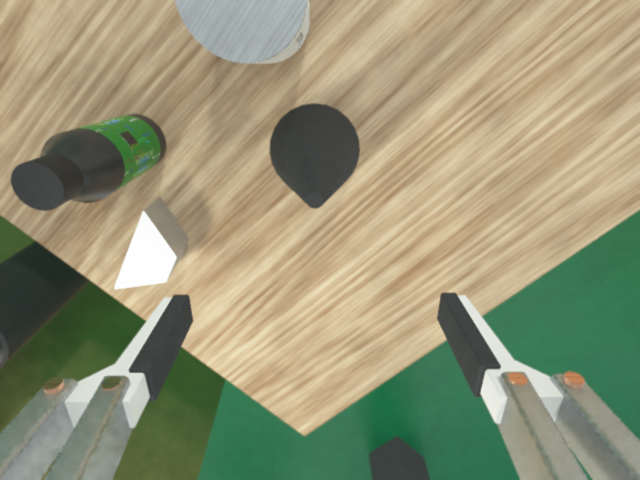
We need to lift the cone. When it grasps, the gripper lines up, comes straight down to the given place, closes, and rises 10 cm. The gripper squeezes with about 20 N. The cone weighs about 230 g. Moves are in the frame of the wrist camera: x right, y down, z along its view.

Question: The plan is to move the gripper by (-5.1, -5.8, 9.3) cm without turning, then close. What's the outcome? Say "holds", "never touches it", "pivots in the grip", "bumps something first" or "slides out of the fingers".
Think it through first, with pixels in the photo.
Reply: Open fingertips: (159, 187) and (310, 186)
Their height above the table: 11.4 cm
Way in: a finger hits the cone at (320, 206).
Answer: bumps something first
